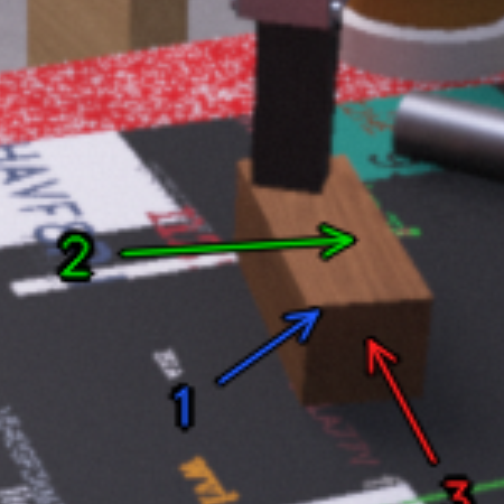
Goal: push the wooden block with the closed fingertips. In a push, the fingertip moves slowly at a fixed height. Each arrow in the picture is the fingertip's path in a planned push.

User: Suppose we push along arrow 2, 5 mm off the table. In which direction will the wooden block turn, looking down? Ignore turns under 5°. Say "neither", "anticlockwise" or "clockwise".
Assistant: clockwise
